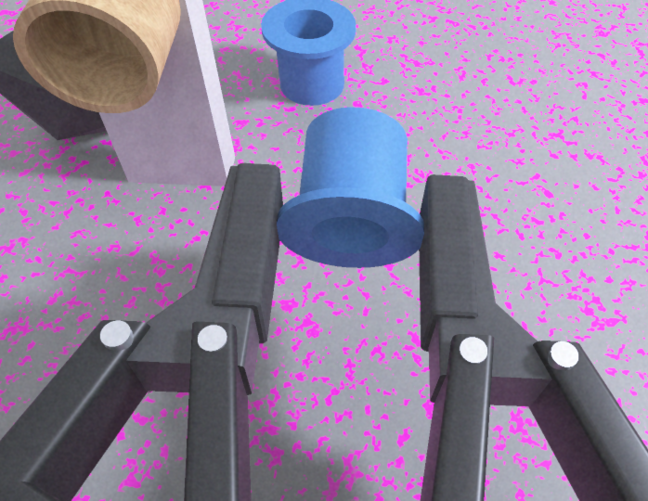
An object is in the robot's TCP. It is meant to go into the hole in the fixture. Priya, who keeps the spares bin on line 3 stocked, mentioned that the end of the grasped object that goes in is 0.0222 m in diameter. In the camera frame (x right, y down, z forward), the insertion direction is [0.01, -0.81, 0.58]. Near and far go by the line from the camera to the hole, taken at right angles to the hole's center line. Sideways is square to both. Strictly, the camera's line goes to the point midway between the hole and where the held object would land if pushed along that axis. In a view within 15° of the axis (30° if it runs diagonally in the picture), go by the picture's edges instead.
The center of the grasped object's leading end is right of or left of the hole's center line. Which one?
Right

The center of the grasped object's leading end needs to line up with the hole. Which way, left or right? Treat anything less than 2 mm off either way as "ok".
Left
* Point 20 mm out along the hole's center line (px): (55, 132)
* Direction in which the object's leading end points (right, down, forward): [0.03, -0.89, 0.45]
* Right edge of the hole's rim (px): (147, 78)

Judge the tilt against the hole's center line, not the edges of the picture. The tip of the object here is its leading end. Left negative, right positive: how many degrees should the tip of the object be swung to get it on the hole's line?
2.0°

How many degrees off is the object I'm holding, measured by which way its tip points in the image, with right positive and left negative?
-2.0°

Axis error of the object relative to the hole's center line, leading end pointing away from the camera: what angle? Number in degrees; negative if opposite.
-8.6

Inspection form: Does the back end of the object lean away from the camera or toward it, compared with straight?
The back end leans 8.6° away from the camera.
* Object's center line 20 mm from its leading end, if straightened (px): (352, 211)
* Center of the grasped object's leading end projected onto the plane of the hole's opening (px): (357, 129)
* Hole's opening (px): (87, 61)
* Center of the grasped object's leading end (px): (356, 140)
